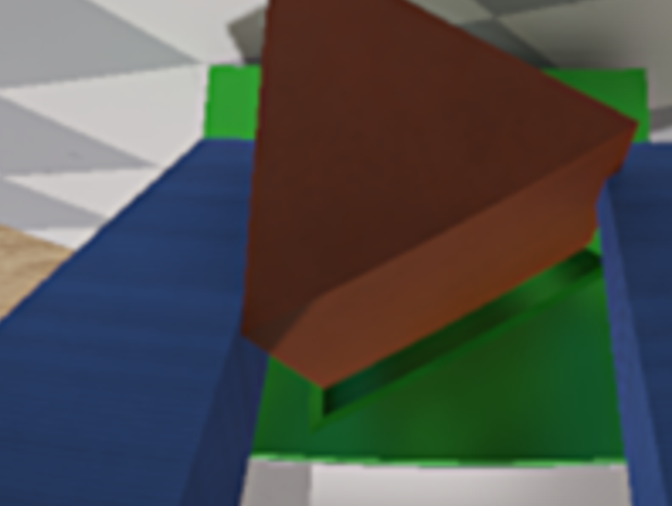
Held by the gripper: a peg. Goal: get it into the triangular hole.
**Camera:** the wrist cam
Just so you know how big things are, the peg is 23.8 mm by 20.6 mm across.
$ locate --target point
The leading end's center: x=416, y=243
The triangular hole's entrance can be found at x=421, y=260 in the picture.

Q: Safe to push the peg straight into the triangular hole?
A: Yes. It's lined up and straight, so guide it straight in.
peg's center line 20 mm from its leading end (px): x=398, y=181
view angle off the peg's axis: 11.9°

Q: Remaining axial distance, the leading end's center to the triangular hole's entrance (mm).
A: Unclear when looking along the axis: roughly 7 to 19 mm. A side view would help.
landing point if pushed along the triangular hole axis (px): x=424, y=272
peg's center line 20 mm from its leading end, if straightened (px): x=398, y=182
